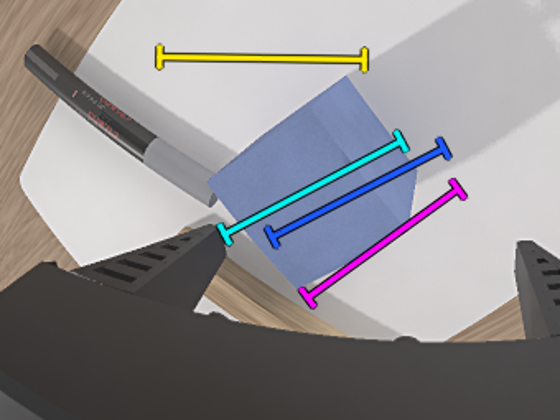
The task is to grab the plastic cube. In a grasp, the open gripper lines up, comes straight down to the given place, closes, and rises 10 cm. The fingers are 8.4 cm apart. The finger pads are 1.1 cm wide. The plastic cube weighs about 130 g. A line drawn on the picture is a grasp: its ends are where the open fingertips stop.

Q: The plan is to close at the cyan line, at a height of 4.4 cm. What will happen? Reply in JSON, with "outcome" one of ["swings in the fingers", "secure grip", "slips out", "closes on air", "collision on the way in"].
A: {"outcome": "secure grip"}
